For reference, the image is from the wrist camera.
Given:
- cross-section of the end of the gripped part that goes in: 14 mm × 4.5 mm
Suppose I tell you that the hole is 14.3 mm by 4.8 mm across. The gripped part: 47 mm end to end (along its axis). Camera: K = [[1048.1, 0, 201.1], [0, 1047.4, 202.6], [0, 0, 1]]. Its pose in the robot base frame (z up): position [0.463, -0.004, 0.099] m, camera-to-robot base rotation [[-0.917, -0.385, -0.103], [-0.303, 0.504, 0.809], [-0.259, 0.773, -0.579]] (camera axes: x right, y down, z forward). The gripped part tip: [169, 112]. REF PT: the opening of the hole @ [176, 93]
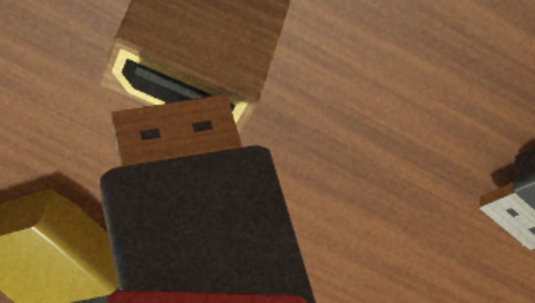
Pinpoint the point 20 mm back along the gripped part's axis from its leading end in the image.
[204, 256]

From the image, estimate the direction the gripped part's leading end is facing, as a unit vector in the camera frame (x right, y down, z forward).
[-0.21, -0.84, 0.50]

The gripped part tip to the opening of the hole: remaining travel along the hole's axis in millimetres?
3.3 mm

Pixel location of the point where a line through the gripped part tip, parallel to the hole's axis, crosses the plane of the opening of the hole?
[176, 93]

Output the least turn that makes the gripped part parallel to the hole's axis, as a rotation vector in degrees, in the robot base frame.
[-3, 28, 0]

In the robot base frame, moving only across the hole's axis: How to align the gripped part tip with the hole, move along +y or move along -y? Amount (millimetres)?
0.0 mm

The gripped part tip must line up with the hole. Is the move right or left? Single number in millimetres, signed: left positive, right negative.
0.0

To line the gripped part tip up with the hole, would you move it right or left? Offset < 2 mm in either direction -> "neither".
neither

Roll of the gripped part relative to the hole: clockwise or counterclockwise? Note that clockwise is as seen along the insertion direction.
counterclockwise

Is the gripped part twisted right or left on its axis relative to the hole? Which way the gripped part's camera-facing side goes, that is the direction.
left

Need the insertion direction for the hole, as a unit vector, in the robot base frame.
[0.00, 0.00, -1.00]

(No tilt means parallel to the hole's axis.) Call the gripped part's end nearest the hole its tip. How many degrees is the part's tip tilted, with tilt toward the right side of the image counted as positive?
-28°

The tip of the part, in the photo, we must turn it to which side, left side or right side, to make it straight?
right

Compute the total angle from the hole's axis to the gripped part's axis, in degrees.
28°
